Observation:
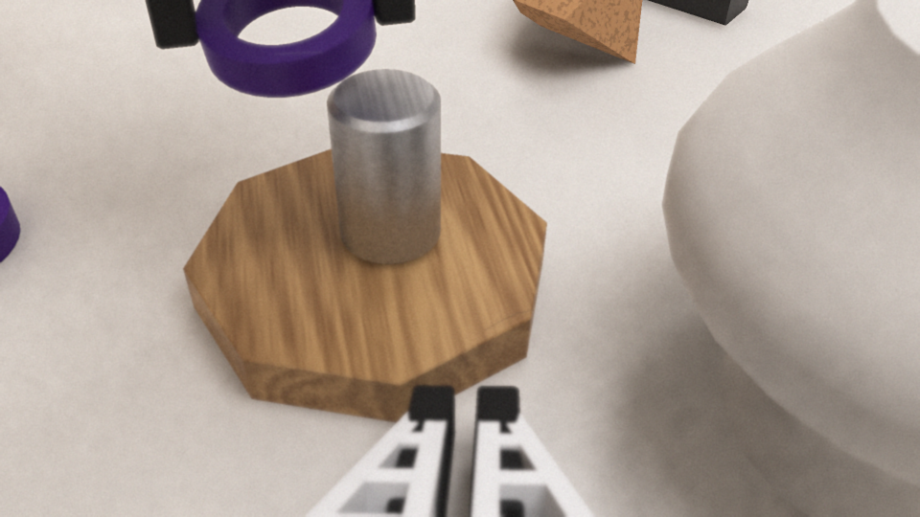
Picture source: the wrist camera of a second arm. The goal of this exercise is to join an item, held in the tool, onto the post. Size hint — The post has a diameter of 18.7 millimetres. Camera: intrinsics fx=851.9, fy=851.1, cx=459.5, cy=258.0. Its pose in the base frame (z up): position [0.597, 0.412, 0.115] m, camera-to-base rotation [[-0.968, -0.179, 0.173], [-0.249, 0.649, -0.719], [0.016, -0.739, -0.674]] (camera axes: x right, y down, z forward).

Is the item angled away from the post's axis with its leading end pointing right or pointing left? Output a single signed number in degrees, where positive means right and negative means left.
5
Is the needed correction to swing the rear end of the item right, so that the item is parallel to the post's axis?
Yes
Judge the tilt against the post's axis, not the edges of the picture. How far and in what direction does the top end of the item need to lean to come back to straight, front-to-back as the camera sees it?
9° away from the camera
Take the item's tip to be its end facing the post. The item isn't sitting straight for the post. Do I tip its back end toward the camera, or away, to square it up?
Away
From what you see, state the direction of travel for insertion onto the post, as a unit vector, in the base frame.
[0.00, 0.00, -1.00]
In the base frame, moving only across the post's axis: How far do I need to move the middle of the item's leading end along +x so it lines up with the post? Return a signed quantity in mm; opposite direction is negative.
-17
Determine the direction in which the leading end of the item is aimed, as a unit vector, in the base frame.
[-0.02, -0.18, -0.98]
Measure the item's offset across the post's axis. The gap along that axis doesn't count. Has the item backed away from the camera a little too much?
Yes
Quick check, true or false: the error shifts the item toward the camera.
False
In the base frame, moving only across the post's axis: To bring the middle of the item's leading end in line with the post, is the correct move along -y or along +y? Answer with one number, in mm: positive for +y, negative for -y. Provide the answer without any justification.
4
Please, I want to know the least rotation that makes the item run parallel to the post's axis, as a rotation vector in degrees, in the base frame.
[10, -1, 0]
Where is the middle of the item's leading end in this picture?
(292, 41)
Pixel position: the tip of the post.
(383, 94)
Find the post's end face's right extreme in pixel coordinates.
(433, 91)
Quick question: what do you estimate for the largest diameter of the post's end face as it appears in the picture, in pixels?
100 px
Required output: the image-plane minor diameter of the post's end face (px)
53 px
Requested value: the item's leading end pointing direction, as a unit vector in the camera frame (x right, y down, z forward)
[0.05, 0.61, 0.79]
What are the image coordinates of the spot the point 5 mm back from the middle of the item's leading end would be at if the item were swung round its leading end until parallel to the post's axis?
(288, 13)
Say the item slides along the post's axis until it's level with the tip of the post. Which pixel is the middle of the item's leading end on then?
(295, 67)
